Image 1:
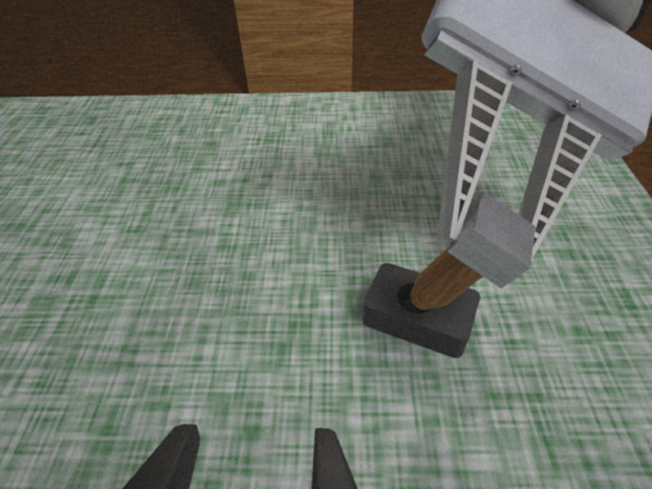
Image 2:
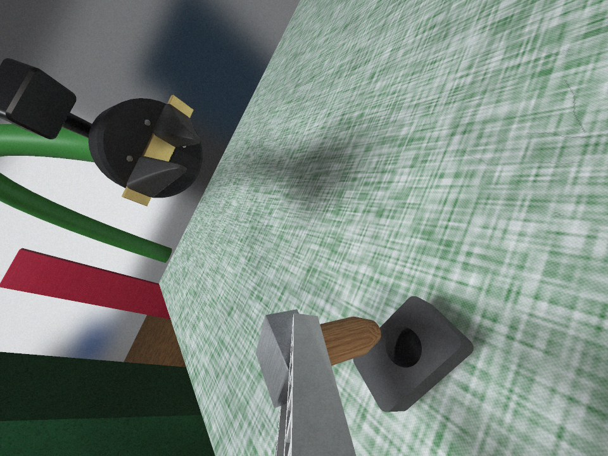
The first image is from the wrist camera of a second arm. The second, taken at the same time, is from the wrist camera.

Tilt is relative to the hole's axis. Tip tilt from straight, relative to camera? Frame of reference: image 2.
11.9° toward the camera.

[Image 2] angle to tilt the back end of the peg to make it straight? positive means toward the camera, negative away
+11.9°

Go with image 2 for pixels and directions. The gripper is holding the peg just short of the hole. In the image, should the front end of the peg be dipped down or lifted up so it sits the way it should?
down

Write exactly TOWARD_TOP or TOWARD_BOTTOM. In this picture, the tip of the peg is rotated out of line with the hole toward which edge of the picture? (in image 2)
TOWARD_TOP

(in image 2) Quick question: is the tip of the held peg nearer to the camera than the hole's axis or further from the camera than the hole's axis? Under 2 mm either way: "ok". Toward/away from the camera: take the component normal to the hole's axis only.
further

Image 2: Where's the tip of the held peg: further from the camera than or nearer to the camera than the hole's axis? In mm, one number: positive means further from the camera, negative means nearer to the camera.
11.3

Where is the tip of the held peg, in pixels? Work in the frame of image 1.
(420, 299)

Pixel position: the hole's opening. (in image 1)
(416, 297)

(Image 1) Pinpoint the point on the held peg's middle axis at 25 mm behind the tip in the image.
(449, 275)

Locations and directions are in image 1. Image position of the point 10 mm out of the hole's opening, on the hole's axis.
(418, 286)

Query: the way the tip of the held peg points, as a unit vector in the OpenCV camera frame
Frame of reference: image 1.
[-0.40, 0.56, 0.73]

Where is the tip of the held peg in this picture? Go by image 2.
(372, 330)

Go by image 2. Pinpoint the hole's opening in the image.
(402, 346)

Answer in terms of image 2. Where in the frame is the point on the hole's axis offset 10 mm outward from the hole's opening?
(393, 344)

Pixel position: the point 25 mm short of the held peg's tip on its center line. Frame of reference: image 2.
(338, 340)

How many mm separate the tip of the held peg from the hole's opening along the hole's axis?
14.4 mm

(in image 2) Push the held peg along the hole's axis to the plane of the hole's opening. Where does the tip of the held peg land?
(385, 334)

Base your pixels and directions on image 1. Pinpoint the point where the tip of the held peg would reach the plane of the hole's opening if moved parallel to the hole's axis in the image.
(417, 315)
